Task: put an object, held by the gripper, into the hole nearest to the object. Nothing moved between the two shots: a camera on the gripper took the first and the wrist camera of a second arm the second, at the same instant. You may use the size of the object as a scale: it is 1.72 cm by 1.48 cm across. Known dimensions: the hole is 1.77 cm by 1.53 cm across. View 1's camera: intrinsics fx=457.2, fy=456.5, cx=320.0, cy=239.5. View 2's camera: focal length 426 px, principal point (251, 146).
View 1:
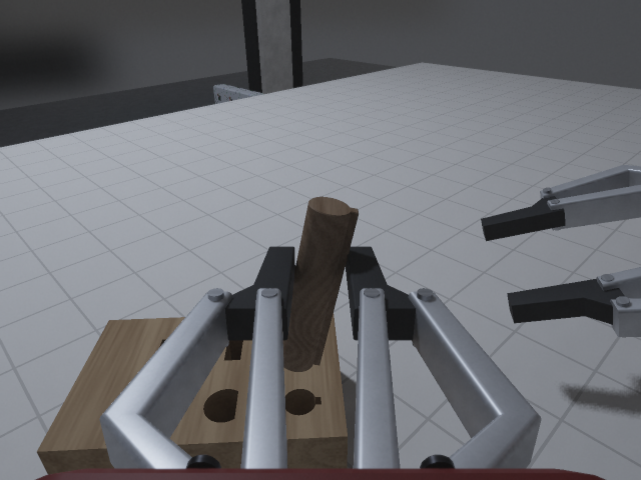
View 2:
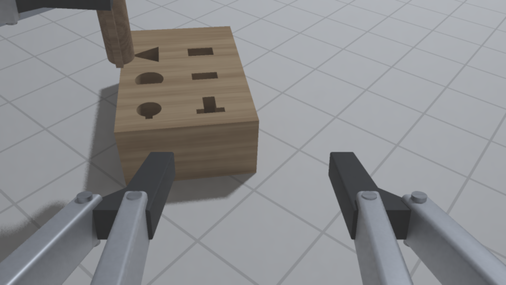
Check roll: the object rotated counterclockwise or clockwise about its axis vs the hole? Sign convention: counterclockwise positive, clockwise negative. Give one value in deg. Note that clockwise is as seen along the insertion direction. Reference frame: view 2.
-3
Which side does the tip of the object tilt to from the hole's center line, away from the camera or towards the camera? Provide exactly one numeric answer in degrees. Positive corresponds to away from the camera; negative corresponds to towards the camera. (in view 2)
12
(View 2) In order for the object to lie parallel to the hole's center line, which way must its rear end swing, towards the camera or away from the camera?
away
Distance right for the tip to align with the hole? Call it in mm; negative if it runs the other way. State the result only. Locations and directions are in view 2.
10.5
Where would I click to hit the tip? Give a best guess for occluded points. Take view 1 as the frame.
(295, 359)
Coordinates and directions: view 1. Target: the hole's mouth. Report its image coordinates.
(299, 401)
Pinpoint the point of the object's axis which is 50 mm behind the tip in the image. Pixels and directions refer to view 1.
(319, 253)
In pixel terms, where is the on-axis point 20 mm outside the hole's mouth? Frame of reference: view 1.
(297, 370)
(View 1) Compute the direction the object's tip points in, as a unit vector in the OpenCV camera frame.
[-0.19, 0.87, 0.46]
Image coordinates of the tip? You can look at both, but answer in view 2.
(121, 56)
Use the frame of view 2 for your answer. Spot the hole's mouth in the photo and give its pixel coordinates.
(149, 109)
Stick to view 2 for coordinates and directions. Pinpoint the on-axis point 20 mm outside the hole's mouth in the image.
(144, 81)
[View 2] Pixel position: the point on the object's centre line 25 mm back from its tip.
(113, 18)
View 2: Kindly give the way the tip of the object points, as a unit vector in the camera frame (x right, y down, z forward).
[-0.08, 0.61, 0.79]
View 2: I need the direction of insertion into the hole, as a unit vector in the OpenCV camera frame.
[-0.03, 0.76, 0.65]
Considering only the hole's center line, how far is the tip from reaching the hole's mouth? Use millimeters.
37.0 mm
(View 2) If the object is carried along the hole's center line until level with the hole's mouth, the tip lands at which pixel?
(131, 110)
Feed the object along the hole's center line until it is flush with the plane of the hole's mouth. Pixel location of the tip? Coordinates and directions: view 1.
(299, 420)
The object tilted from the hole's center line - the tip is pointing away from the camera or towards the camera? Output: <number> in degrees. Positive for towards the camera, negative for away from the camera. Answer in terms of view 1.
1
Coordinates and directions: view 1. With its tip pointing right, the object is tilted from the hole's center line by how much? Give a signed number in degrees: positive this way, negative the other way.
-12
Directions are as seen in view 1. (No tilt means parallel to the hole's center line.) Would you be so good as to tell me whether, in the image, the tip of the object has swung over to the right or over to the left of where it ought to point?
It has swung 12° over to the left.
